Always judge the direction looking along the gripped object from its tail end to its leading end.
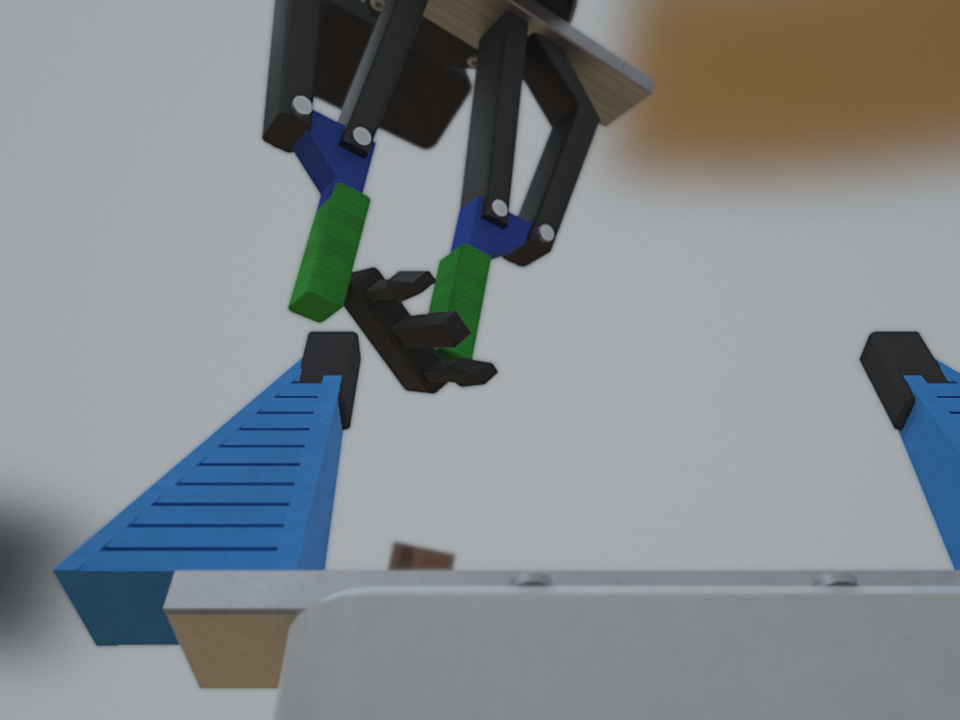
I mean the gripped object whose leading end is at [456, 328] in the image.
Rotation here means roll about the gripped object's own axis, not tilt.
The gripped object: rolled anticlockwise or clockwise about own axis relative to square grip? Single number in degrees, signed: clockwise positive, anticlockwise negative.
-32
